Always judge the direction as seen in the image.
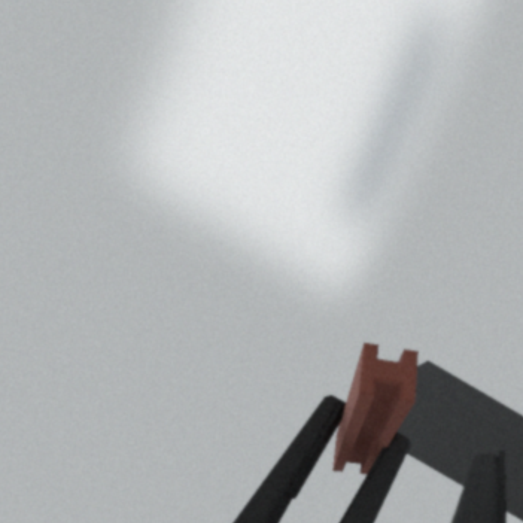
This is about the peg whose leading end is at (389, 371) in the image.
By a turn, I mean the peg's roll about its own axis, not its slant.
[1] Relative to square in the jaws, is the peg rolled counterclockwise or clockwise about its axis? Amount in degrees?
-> 26 degrees counterclockwise
